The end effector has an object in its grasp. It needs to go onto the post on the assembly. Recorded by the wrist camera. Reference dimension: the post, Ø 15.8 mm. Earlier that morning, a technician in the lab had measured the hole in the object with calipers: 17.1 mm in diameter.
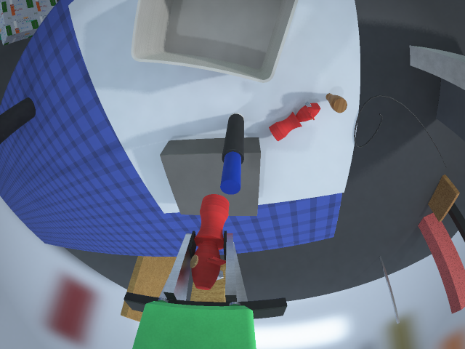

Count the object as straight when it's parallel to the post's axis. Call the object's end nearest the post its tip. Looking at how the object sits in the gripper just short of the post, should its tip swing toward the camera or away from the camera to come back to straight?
Its tip should swing 2.3° away from the camera.

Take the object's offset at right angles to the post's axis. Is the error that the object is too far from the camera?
Yes

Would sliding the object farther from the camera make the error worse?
Yes

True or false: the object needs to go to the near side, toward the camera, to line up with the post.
True

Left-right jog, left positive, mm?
-10.3 mm
